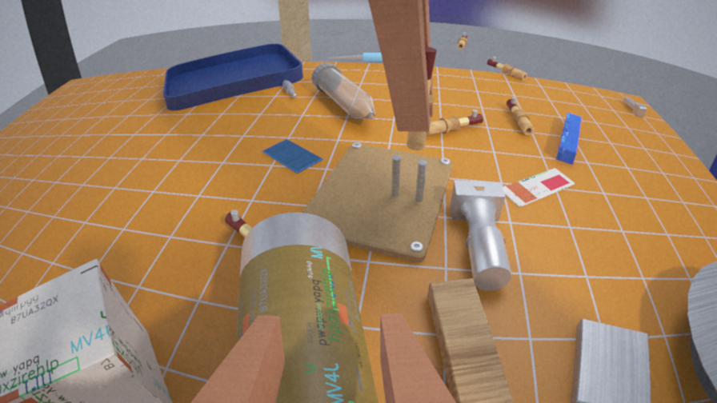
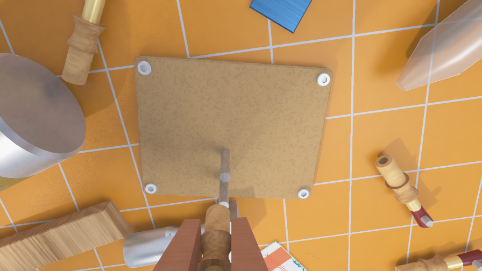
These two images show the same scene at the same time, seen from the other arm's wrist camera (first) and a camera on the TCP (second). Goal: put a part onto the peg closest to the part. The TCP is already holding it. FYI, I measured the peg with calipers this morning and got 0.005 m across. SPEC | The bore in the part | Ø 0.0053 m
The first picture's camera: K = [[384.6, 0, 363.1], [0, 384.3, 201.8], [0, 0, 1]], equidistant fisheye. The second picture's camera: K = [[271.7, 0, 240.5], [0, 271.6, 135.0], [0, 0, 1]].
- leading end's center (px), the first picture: (415, 146)
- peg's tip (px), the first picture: (422, 162)
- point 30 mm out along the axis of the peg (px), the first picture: (426, 116)
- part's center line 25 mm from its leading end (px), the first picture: (420, 106)
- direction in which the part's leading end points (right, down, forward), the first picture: [-0.04, 0.76, 0.65]
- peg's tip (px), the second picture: (223, 206)
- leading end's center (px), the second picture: (218, 213)
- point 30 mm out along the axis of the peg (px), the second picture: (222, 254)
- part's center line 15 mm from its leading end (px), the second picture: (216, 239)
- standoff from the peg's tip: 12 mm
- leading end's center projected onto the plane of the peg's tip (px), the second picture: (218, 197)
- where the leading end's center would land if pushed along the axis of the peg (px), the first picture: (414, 163)
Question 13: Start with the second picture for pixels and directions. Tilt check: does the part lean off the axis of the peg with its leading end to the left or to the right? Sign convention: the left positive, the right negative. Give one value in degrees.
0
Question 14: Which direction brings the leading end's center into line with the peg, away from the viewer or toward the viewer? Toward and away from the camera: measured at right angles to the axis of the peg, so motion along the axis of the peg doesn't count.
away
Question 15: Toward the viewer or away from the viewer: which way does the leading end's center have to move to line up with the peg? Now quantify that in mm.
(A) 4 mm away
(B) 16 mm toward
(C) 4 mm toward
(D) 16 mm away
A
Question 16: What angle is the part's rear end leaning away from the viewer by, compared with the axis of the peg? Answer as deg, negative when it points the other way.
3
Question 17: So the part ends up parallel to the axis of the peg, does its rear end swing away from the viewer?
no
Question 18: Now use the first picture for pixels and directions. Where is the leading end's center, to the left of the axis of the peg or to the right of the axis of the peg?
left
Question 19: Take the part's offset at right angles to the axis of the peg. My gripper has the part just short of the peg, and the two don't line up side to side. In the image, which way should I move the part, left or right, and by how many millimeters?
Right, 5 mm
